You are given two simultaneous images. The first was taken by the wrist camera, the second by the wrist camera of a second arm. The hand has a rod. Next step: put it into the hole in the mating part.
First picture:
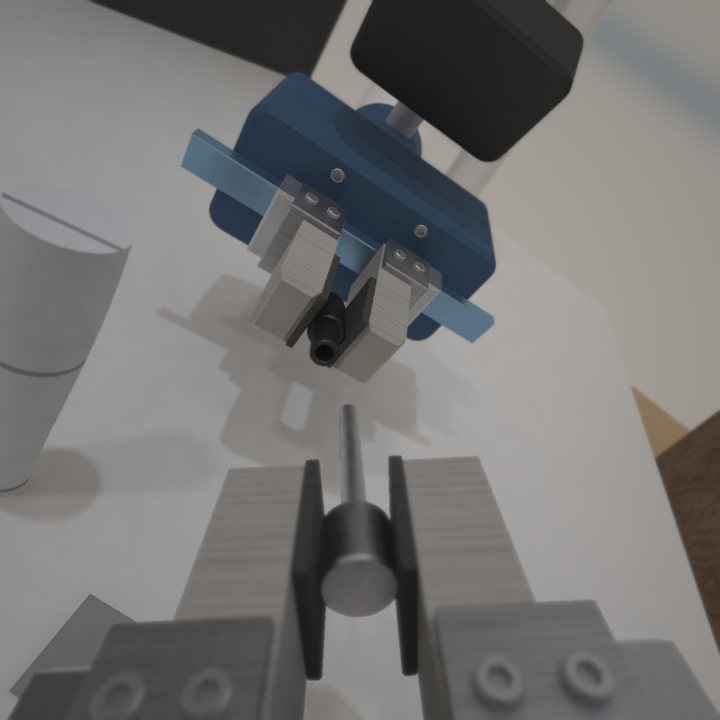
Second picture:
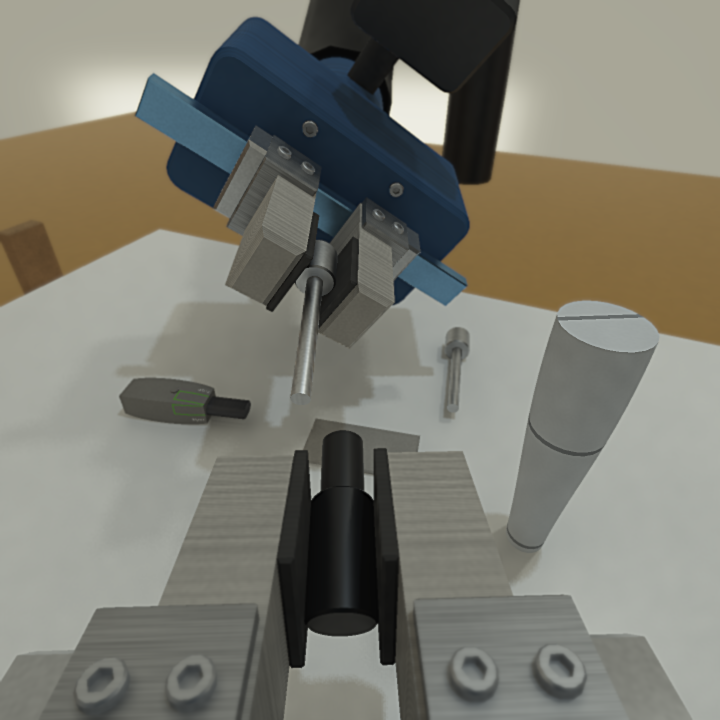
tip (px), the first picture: (348, 412)
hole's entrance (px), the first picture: (324, 353)
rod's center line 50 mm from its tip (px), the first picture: (358, 578)
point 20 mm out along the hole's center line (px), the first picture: (321, 395)
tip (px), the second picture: (300, 399)
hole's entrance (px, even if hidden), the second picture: (342, 441)
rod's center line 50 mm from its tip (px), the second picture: (317, 259)
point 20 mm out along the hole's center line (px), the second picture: (343, 369)
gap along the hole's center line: 14.7 mm
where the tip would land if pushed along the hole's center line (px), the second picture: (295, 454)
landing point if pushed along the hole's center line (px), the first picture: (347, 381)
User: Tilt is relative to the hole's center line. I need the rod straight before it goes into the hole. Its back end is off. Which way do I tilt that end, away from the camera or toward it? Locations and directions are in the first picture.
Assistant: Away from the camera.
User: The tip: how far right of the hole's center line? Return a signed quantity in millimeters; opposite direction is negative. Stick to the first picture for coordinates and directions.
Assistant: 6.3
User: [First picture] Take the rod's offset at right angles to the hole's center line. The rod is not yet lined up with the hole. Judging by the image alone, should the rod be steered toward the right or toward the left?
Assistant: Toward the left
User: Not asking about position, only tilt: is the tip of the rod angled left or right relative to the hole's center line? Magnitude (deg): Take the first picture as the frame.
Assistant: left, 1°
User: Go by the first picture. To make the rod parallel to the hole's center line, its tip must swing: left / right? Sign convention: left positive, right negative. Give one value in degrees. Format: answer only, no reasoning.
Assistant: -1
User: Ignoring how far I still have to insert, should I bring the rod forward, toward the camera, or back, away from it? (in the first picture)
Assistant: I should bring it forward.
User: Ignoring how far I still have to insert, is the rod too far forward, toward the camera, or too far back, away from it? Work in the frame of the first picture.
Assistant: It's too far back.
